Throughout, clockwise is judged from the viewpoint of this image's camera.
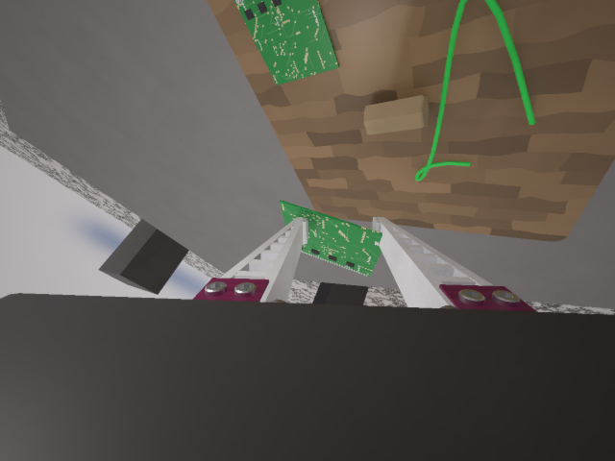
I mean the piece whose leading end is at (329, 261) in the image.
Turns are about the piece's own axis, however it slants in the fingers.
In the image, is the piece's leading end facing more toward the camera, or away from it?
Away
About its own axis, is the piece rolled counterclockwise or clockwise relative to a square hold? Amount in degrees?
Clockwise, 20°
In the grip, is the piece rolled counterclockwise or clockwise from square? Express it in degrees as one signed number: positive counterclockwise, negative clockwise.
-20
